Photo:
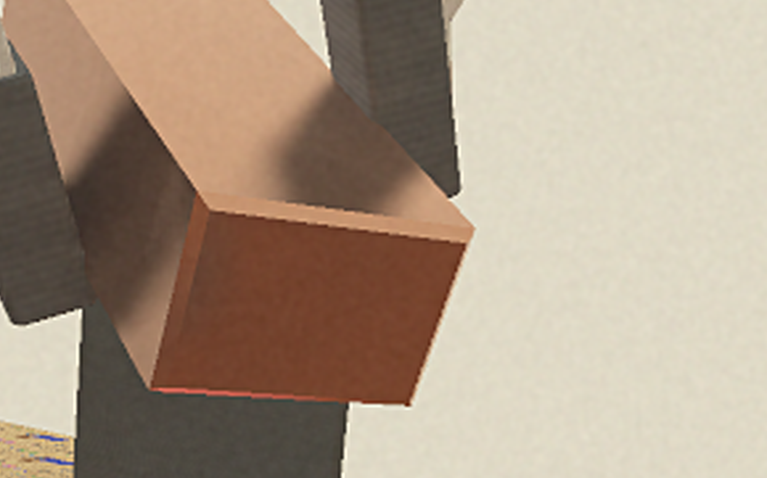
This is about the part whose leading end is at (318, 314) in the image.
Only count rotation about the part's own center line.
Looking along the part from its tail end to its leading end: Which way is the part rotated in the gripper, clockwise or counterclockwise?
counterclockwise
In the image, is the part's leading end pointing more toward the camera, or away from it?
toward
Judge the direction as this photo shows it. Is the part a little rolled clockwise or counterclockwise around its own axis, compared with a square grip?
clockwise
